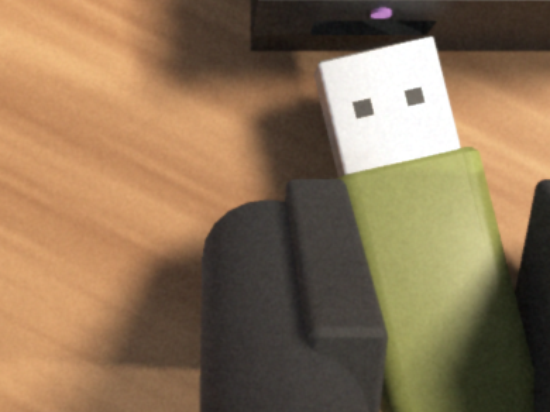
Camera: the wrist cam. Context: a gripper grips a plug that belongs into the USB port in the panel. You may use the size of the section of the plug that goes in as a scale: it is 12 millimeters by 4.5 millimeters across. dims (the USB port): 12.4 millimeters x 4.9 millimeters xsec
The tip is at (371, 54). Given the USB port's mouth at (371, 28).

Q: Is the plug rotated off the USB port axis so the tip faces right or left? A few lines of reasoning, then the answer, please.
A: Tip at (371, 54)
30 mm back along its center line: (441, 339)
If it were straight, that would be at (373, 346)
The difference has a component of 67.9 px right
At about 10.05 px/mm, that's 67.9 / 10.05 = 6.8 mm
Its tail end leans asin(6.8 / 30) = 13° that way, so its tip points left
So: Left
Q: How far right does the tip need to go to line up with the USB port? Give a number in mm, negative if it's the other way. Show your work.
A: Tip at (371, 54), USB port at (371, 28)
Gap along the axis ≈ 2.7 mm
Pushed straight in, it lands at (371, 28)
Its miss has a component of 0.2 px left
Scale that way ≈ 9.86 px/mm
Offset = 0.2 / 9.86 = 0.0 mm
So: 0.0
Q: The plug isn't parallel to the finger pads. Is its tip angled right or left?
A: Left
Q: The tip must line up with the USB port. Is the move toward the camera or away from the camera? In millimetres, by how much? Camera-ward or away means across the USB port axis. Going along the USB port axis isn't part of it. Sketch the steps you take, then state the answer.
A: Tip at (371, 54), USB port at (371, 28)
Gap along the axis ≈ 2.7 mm
Pushed straight in, it lands at (371, 28)
Its miss has a component of 0.0 px away from the camera
Scale that way ≈ 2.98 px/mm
Offset = 0.0 / 2.98 = 0.0 mm
So: 0.0 mm
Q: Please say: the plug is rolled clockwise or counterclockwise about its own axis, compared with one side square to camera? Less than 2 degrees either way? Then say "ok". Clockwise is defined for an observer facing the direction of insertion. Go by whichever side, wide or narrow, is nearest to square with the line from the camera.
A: Clockwise
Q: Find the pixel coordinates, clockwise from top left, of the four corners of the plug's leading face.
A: (317, 61), (433, 34), (423, 48), (312, 73)
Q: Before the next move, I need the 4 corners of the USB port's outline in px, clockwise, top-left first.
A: (314, 20), (437, 20), (426, 35), (309, 35)
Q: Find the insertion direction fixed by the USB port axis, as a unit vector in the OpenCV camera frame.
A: [0.00, -1.00, 0.04]
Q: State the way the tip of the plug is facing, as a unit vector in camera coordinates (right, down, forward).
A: [-0.23, -0.97, 0.05]
